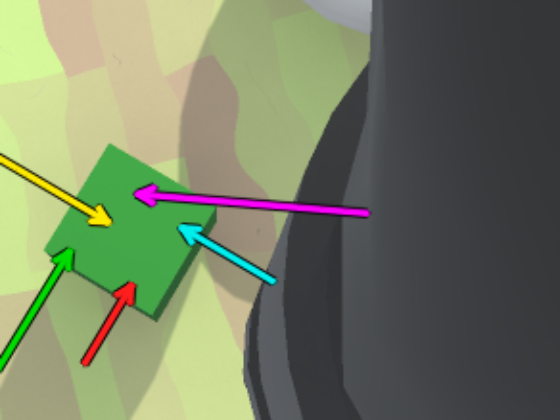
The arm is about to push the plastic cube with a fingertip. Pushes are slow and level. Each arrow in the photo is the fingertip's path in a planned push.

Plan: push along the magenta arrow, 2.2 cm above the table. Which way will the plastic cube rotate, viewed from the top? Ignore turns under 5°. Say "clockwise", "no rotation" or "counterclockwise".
counterclockwise
